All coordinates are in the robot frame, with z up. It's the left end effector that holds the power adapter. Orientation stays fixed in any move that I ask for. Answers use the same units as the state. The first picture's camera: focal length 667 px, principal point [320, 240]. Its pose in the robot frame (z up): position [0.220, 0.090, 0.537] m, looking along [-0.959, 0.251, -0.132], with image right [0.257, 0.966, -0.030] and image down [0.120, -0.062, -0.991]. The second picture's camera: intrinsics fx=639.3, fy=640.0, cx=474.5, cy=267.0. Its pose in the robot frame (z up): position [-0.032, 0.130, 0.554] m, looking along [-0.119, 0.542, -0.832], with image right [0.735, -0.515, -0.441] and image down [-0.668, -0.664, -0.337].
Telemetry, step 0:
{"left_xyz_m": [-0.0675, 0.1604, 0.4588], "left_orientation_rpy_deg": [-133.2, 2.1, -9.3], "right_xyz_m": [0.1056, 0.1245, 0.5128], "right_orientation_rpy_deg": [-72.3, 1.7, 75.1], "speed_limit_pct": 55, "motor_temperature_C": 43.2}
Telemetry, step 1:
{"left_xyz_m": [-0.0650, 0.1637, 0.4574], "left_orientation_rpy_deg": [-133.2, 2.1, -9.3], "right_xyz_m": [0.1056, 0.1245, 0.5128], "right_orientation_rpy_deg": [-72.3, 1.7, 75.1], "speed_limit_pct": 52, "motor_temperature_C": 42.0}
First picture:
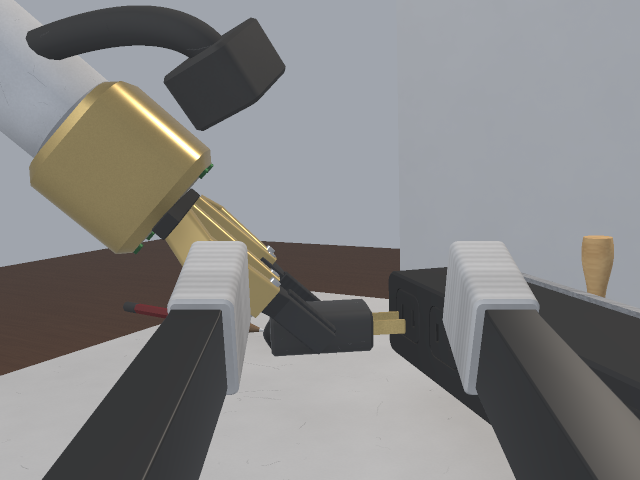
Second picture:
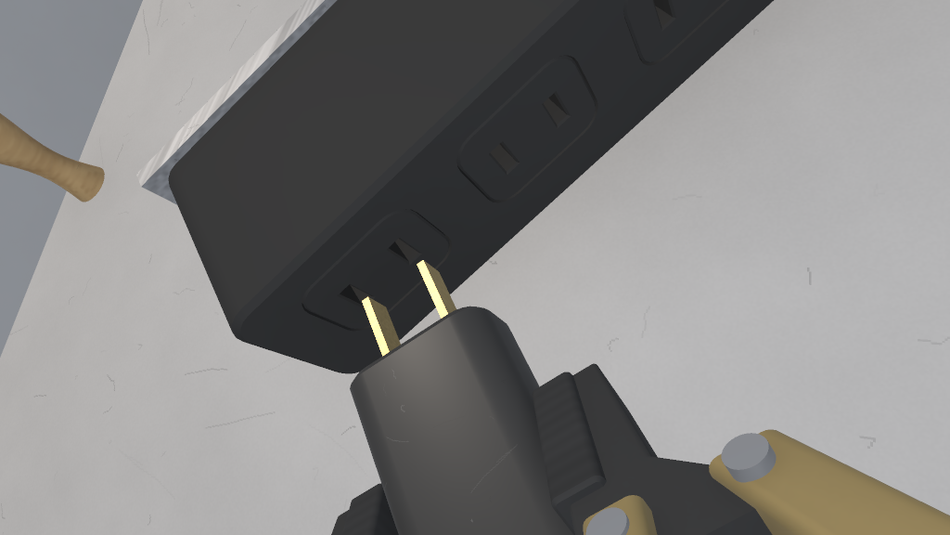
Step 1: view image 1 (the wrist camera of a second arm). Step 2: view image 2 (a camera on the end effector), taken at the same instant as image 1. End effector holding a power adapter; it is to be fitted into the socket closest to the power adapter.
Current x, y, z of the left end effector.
[-0.0650, 0.1637, 0.4574]
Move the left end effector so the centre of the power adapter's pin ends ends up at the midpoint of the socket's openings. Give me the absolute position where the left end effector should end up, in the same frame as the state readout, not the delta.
[-0.0664, 0.1669, 0.4597]
